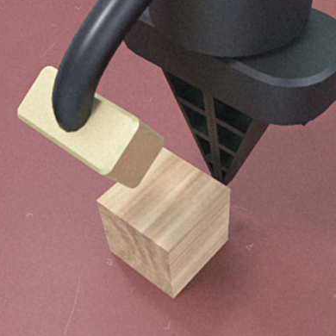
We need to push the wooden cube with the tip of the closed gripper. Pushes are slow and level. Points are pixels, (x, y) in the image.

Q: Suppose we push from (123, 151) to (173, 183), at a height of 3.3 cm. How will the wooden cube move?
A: It slides, and turns clockwise by about 25° (seen from above).
